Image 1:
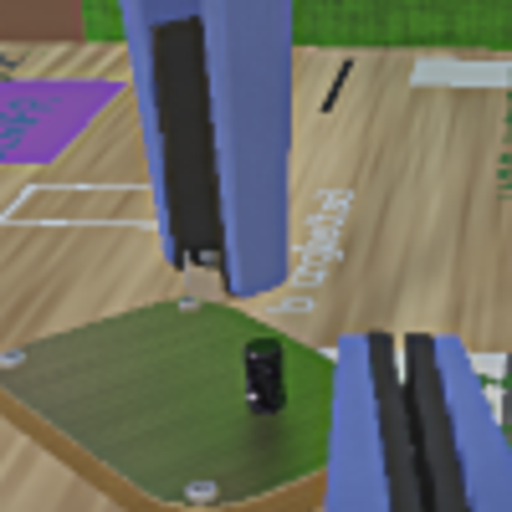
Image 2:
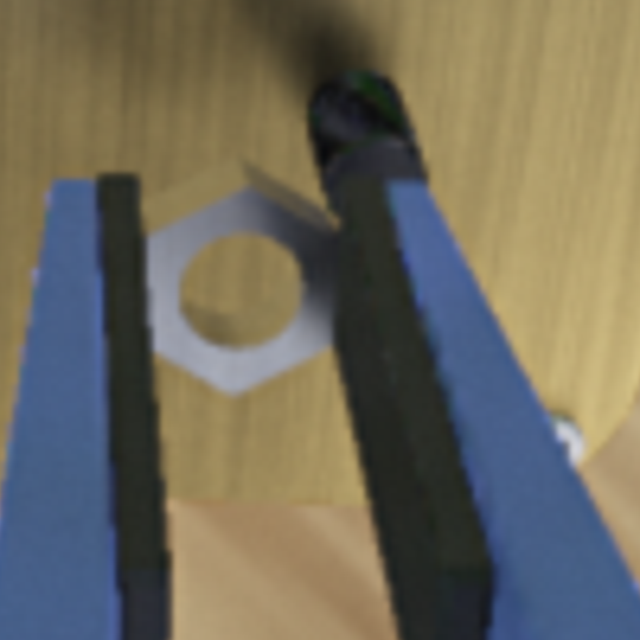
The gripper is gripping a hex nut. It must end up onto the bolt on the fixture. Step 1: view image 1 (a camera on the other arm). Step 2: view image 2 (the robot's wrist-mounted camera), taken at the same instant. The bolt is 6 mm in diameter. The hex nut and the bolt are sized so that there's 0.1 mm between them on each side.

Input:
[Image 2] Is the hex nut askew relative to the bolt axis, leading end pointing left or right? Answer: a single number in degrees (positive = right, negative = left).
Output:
-4.2
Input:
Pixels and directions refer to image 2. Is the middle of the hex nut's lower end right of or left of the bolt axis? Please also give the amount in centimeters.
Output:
left, 0.8 cm
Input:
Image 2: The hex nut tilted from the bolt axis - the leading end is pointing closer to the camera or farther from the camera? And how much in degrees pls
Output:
farther, 5.0 degrees
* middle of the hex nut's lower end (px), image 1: (218, 290)
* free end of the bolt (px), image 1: (262, 345)
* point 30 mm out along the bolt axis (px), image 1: (249, 142)
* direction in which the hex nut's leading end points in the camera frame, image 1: [-0.10, 0.88, 0.47]
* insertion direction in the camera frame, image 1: [0.01, 0.86, 0.50]
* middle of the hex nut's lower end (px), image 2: (228, 256)
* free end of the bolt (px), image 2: (376, 188)
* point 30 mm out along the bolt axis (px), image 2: (463, 484)
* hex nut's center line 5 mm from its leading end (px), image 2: (240, 291)
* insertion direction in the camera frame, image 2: [-0.08, -0.49, 0.87]
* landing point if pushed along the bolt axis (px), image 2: (220, 204)
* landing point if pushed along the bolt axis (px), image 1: (222, 329)
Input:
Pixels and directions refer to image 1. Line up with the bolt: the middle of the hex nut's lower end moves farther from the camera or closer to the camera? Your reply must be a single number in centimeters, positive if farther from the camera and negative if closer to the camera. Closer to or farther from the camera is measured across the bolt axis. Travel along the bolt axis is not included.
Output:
-0.6
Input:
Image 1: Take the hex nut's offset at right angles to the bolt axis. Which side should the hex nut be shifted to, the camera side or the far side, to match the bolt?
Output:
The camera side, 6 mm.
